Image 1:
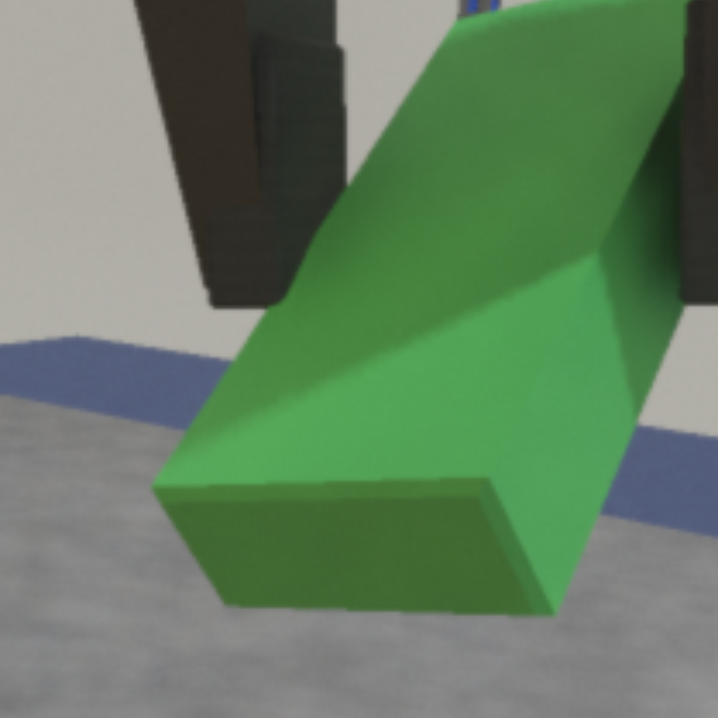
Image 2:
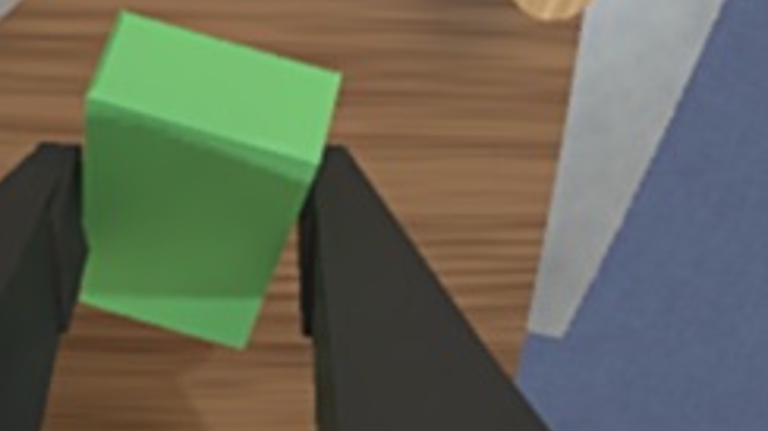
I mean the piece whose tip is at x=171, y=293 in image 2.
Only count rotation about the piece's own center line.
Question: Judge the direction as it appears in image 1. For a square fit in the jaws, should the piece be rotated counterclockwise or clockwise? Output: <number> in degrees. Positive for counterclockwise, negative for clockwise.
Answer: -13

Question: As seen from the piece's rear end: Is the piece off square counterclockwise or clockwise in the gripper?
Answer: clockwise
